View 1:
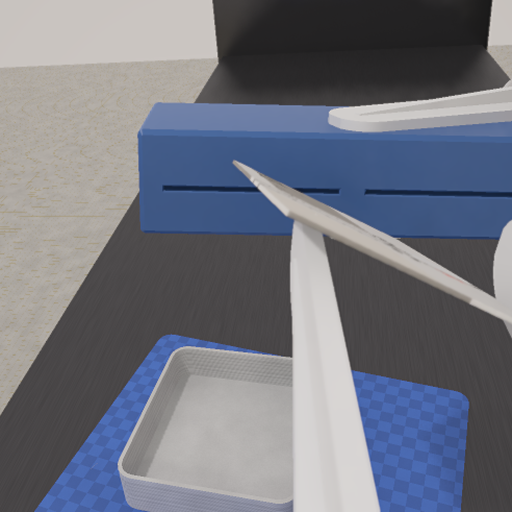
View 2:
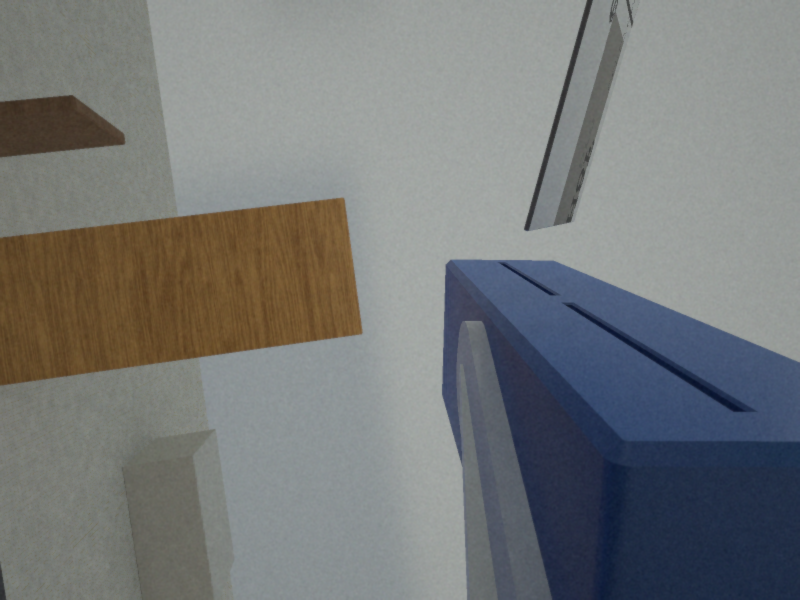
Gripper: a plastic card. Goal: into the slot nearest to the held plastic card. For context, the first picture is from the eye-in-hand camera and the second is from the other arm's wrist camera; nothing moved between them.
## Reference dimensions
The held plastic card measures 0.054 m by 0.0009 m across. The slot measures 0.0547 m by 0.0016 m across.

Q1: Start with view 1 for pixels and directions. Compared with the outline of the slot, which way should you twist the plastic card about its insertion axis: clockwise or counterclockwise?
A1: Twist it counterclockwise.

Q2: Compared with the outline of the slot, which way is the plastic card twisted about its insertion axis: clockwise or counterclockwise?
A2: It's twisted clockwise.

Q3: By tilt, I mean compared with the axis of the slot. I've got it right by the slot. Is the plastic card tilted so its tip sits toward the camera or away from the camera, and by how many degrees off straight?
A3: Tip away from the camera, 10°

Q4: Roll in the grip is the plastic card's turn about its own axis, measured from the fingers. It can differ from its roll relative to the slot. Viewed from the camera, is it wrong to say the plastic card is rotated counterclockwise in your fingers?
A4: Yes

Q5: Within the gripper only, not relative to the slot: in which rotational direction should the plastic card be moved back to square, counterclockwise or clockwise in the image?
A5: Counterclockwise

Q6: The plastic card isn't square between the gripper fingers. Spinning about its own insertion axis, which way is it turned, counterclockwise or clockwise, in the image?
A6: clockwise

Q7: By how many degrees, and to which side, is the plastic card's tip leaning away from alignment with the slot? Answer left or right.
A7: 8 degrees, left

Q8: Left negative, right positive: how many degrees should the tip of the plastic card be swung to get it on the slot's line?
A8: 8°

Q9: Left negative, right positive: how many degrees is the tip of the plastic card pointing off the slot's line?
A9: -8°

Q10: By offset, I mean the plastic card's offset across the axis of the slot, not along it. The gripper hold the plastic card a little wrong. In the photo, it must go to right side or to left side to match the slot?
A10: Left side
